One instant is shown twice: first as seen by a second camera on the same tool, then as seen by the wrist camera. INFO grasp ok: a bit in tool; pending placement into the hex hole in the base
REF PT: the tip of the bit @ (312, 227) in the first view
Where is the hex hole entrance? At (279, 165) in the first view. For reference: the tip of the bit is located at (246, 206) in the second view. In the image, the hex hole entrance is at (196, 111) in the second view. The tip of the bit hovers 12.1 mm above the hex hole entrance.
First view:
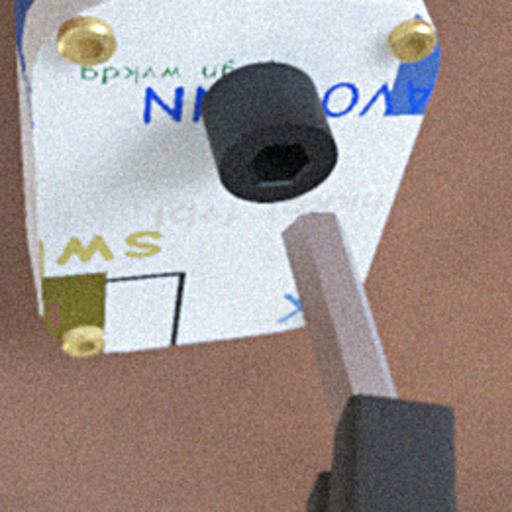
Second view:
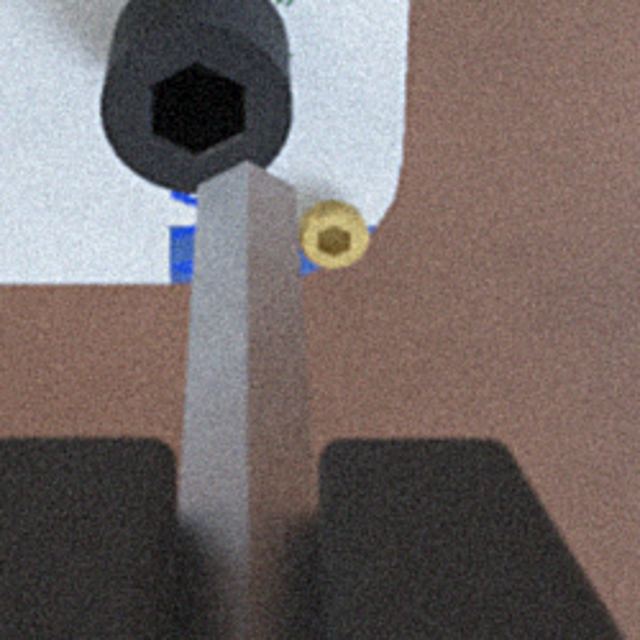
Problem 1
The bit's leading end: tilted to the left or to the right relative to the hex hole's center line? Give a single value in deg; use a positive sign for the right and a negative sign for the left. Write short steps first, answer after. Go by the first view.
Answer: Leading end at (312, 227)
10 mm back along its center line: (334, 303)
If it were straight, that would be at (336, 302)
The difference has a component of 2.7 px to the left
At about 9.7 px/mm, that's 2.7 / 9.7 = 0.3 mm
Its tail end leans asin(0.3 / 10) = 2° that way, so its leading end points to the right
Answer: +2
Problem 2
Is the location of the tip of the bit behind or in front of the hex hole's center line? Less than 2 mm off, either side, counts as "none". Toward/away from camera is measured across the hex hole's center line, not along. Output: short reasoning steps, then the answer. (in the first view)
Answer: The first view: leading end at (312, 227), hex hole at (279, 165)
The second view: leading end at (246, 206), hex hole at (196, 111)
Let g be the gap along the axis, d the offset away from the first view's camera, and s the offset to the right in the first view
s ≈ 1.3 mm
In the first view it looks 7.3 mm out along the axis: 0.78 g + 0.62 d = 7.3
In the second view it looks 3.6 mm across the axis (right is positive): -0.91 d + 0.41 s = 3.6
Solving: g = 12.0 mm, d = -3.4 mm
Answer: in front
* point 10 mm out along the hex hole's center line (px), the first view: (301, 232)
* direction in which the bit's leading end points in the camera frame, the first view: [-0.32, -0.83, 0.46]
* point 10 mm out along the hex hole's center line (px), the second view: (191, 188)
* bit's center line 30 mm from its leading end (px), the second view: (248, 579)
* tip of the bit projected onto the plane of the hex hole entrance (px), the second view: (246, 111)
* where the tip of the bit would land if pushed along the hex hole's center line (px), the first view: (284, 143)
